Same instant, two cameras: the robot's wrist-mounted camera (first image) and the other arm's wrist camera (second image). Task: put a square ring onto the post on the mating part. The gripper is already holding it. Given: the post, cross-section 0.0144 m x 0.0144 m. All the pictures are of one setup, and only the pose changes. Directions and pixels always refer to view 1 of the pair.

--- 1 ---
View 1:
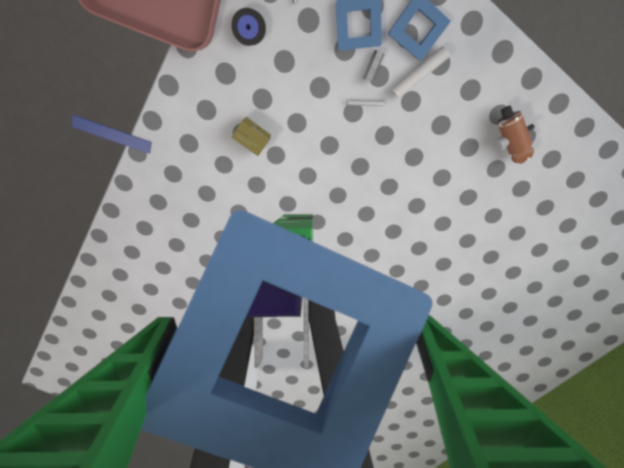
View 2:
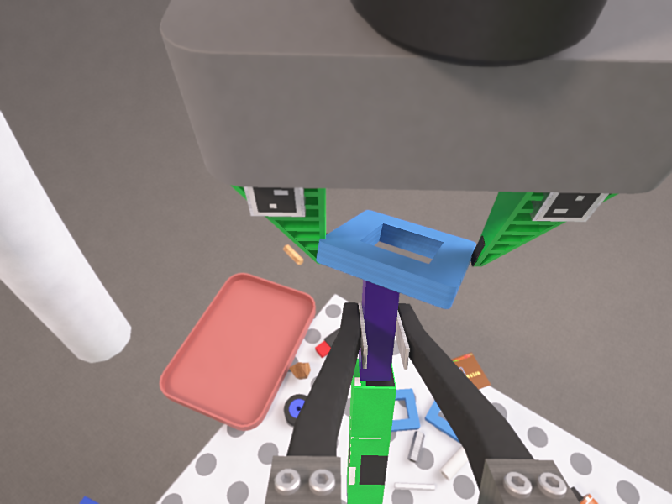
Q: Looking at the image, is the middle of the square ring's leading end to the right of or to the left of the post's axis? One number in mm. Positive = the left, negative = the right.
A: -7.5
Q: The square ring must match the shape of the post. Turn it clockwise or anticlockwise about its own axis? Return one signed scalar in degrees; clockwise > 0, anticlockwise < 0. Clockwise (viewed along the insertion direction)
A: -26
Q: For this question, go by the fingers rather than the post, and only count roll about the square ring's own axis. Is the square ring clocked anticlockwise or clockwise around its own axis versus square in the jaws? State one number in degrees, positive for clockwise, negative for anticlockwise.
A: 25
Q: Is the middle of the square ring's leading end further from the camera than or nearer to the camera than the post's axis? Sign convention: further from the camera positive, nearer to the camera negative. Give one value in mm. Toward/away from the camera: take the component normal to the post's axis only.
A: 9.3
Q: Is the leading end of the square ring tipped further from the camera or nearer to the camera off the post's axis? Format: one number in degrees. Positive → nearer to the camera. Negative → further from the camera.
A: -6
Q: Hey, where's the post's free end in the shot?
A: [272, 291]

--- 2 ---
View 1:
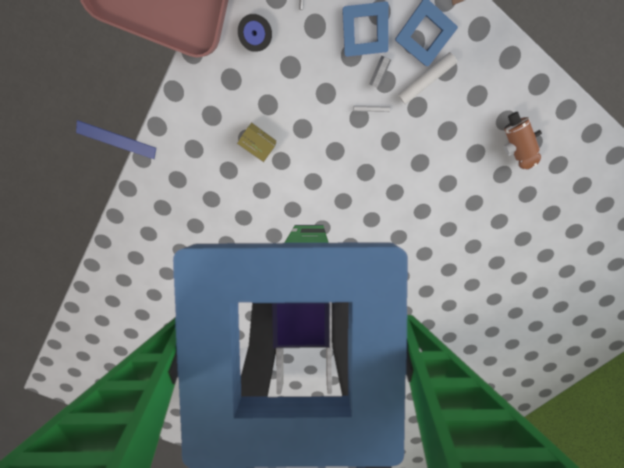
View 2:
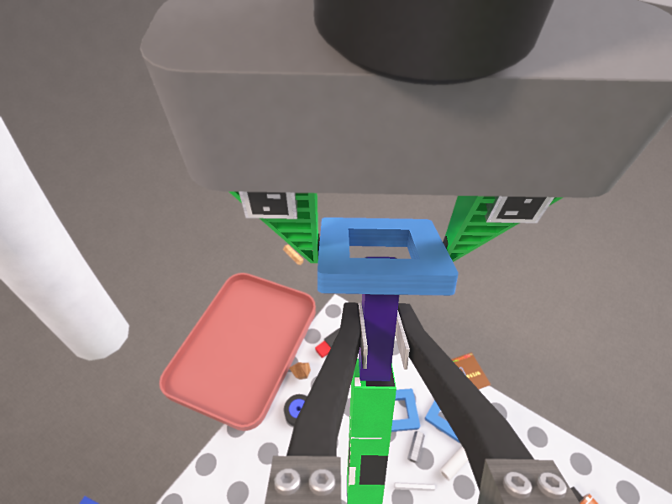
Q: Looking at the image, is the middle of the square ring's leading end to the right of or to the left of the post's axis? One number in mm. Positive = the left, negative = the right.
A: 1.1
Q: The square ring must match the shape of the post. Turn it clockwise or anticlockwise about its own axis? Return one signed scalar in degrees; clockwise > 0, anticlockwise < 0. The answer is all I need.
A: 0
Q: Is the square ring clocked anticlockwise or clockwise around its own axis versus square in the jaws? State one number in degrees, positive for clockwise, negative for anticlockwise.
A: 0
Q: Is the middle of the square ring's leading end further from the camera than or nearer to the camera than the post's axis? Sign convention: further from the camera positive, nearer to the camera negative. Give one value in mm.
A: 4.4
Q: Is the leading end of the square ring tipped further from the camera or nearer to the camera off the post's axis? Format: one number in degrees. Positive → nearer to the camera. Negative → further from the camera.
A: 0
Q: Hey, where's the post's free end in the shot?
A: [301, 322]

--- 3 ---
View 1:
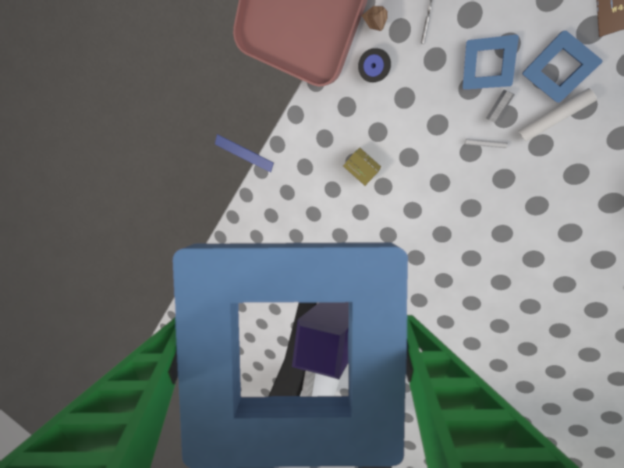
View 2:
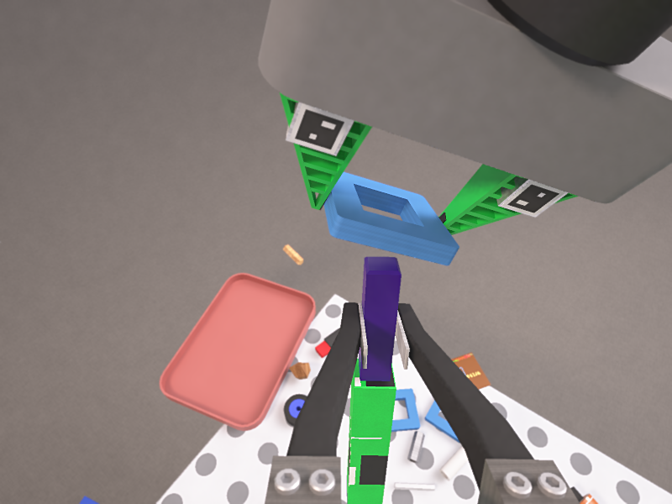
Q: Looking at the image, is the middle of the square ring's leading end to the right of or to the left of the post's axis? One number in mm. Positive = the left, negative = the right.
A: 0.7
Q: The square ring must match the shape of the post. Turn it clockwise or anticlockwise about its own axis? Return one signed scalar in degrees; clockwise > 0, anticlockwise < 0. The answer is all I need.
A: 7
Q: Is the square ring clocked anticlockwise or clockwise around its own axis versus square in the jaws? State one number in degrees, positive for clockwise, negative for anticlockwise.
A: 0
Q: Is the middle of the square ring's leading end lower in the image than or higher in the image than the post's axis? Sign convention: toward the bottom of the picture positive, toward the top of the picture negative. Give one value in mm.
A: -7.2
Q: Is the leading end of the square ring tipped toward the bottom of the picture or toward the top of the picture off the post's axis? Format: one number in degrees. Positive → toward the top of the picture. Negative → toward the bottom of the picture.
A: 4
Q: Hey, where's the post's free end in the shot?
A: [317, 350]

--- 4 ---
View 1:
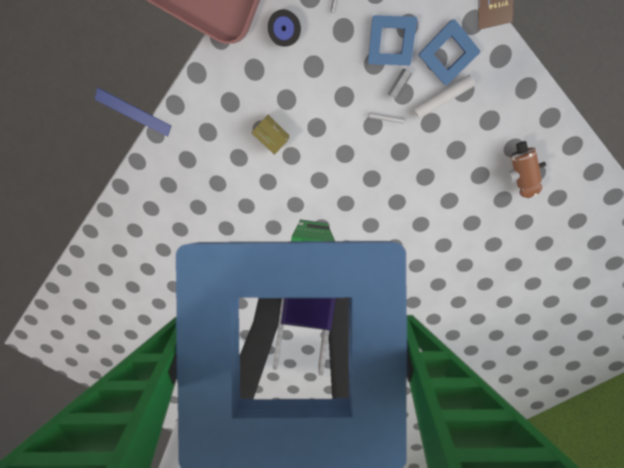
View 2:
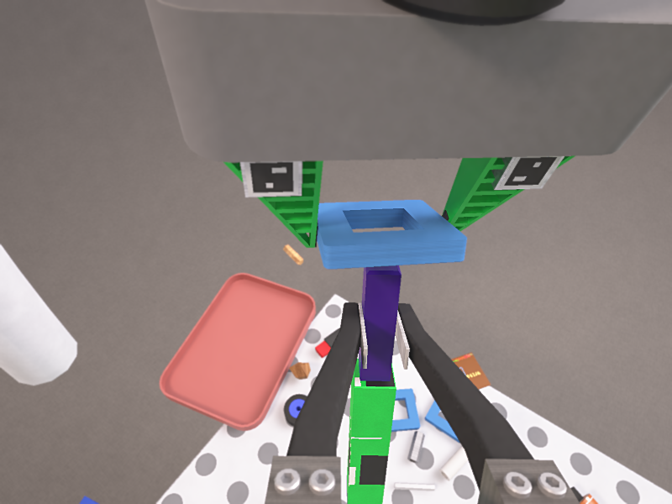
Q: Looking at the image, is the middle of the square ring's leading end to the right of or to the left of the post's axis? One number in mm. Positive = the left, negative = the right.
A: 2.9
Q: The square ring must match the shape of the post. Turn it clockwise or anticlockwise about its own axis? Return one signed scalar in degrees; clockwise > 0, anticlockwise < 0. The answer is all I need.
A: 8
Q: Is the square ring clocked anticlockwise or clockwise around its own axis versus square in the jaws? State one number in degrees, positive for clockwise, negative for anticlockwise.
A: 0
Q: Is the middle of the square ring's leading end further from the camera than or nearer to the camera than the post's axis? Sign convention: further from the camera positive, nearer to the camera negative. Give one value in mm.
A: 5.6
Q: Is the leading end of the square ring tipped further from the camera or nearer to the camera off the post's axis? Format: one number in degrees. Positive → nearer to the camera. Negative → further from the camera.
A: -5
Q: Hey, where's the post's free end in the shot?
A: [308, 304]

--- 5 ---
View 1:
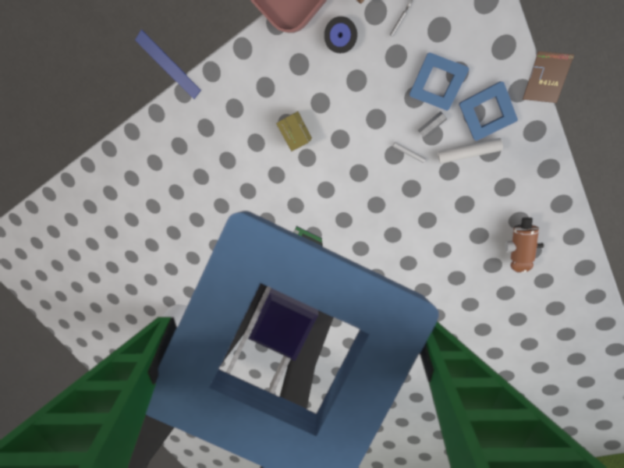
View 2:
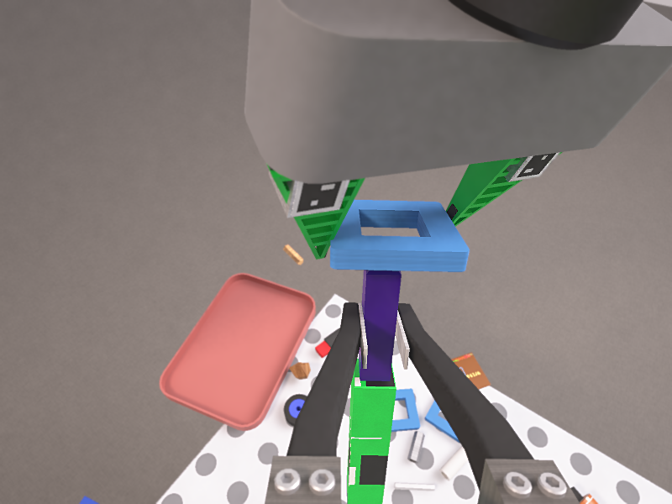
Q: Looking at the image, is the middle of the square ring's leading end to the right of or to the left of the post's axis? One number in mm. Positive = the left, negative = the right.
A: -3.0
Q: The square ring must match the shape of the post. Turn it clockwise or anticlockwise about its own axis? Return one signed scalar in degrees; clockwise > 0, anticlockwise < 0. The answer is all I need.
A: 0
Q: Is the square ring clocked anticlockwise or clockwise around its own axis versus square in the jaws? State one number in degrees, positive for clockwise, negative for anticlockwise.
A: 26
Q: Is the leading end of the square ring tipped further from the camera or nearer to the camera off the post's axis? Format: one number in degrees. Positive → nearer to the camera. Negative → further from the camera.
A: 0
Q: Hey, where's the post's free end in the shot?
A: [282, 328]
